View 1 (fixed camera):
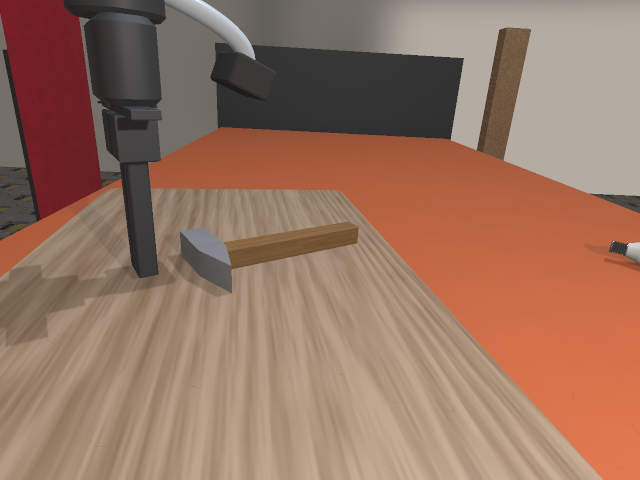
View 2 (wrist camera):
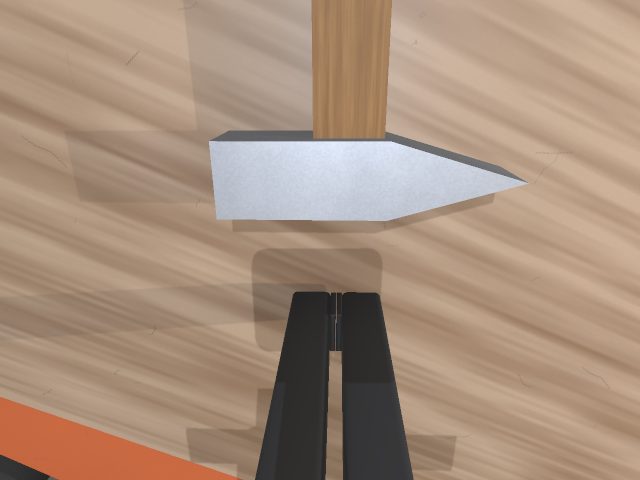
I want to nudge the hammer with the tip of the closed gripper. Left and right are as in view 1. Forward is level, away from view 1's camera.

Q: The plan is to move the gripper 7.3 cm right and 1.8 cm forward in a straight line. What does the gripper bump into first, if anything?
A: The hammer
